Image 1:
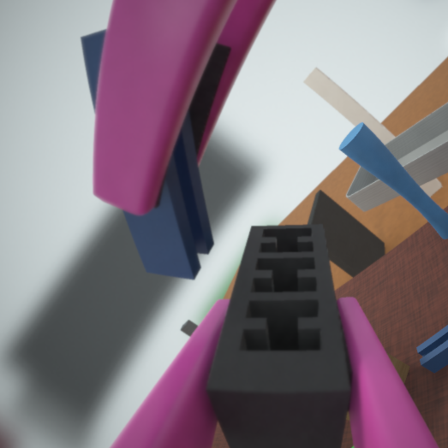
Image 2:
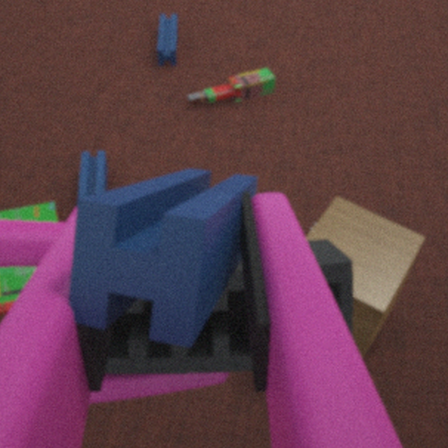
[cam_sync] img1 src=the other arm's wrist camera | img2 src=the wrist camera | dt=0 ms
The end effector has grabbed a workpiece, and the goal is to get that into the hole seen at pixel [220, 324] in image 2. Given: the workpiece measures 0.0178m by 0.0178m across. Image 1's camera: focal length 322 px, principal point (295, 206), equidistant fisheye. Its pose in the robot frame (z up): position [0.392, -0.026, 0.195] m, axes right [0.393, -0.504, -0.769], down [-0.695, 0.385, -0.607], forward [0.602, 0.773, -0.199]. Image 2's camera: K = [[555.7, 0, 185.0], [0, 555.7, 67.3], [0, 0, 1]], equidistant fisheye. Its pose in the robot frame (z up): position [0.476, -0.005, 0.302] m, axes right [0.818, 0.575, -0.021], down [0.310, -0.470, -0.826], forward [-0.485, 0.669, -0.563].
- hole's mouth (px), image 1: (284, 273)
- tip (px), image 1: (180, 257)
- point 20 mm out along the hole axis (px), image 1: (281, 216)
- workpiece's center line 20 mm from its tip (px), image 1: (165, 206)
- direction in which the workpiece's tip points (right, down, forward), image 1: [0.03, 0.85, 0.53]
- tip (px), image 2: (219, 206)
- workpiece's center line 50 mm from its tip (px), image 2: (173, 243)
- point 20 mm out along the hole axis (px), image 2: (222, 351)
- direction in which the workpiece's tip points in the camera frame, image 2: [0.22, 0.12, 0.97]
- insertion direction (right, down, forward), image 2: [0.04, 0.12, 0.99]
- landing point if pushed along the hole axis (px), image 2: (219, 204)
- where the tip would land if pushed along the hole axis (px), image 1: (184, 271)
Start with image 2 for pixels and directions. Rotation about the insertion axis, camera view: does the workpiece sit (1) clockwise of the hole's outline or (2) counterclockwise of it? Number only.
1
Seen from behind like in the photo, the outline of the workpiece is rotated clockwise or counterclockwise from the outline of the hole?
clockwise
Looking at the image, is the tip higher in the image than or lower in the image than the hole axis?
higher
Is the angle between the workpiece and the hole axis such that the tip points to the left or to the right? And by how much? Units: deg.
right, 10°
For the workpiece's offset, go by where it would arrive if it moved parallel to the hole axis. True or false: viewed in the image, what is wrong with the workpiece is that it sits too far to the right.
False
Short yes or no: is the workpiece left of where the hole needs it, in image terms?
Yes
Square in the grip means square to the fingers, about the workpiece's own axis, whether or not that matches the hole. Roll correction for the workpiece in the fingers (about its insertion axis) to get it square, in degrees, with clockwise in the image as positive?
-8°
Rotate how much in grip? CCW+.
+8°
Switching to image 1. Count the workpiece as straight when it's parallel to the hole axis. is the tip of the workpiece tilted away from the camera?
yes
